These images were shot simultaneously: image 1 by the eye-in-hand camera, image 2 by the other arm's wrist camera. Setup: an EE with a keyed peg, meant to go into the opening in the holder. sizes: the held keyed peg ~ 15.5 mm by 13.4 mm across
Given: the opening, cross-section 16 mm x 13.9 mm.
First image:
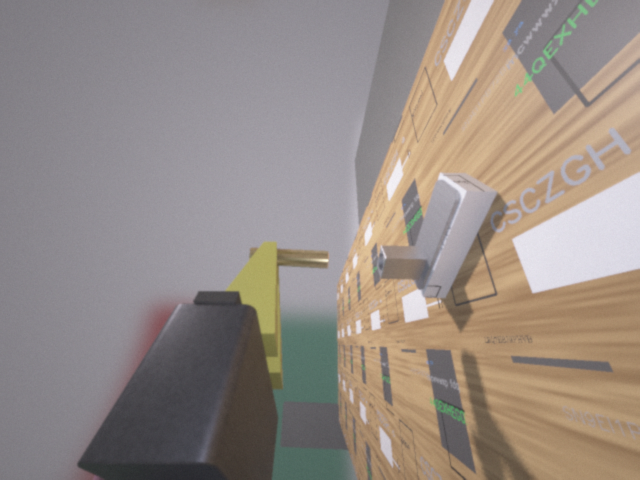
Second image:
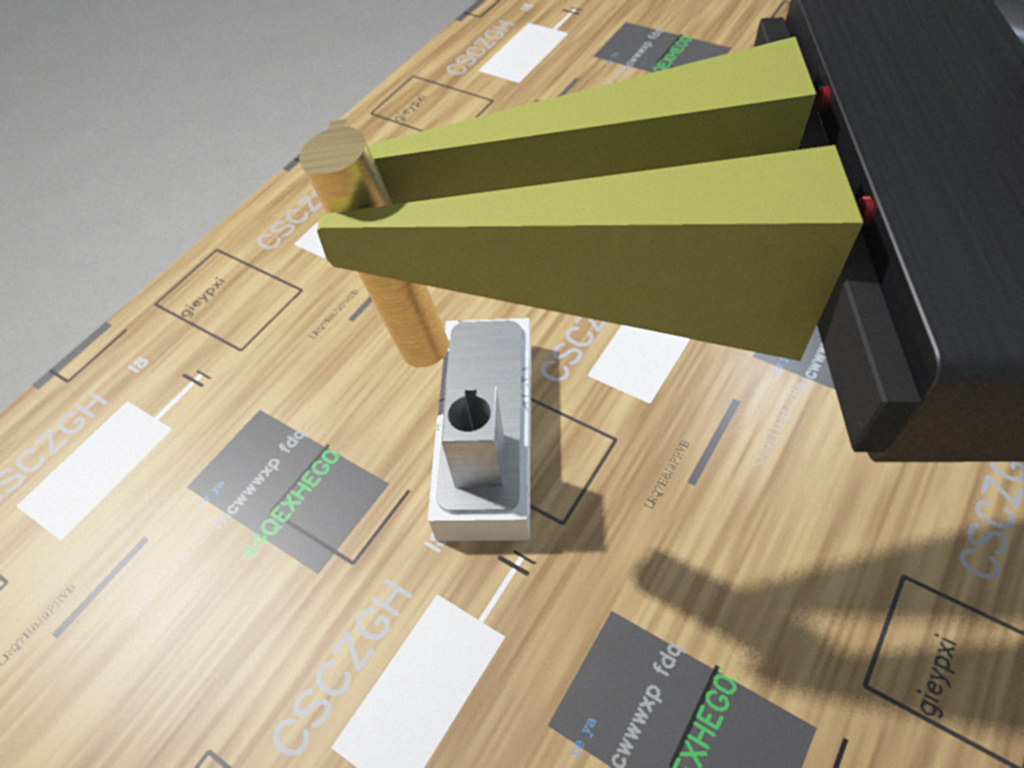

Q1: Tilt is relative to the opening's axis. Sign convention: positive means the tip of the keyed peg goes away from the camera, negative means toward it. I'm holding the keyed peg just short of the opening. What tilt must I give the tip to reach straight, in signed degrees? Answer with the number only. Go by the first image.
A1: 6.1
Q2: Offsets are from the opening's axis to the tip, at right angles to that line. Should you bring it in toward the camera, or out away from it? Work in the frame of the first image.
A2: In toward the camera
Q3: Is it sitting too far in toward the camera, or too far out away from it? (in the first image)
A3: Too far out away from it
